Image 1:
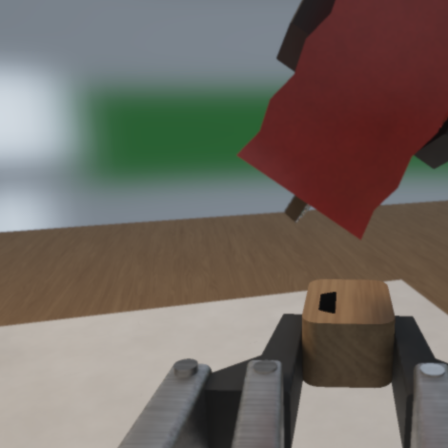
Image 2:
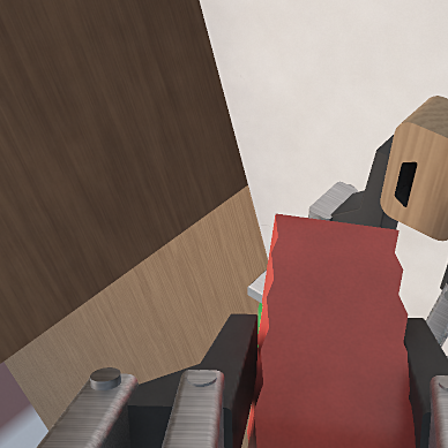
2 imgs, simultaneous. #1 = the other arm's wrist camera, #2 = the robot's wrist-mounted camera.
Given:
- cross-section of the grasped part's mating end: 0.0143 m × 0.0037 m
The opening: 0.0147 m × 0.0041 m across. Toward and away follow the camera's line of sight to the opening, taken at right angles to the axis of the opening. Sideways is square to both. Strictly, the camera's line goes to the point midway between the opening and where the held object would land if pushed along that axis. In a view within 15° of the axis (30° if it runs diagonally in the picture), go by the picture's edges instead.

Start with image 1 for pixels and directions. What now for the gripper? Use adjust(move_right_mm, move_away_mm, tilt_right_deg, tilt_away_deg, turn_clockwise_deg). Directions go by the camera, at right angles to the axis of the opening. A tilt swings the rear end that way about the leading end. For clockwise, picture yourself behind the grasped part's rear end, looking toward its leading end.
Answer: adjust(7.5, 8.7, -33, 4, -5)
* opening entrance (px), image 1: [327, 301]
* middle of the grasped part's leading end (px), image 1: [295, 212]
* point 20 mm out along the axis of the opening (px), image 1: [328, 222]
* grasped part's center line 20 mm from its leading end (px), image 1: [347, 133]
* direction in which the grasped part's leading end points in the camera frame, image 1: [-0.56, 0.79, 0.25]
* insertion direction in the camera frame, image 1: [-0.01, 0.96, 0.27]
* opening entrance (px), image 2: [404, 182]
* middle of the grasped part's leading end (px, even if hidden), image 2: [326, 248]
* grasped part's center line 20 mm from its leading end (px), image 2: [325, 313]
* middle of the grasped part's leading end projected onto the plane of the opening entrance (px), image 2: [376, 199]
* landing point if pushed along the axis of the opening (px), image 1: [296, 316]
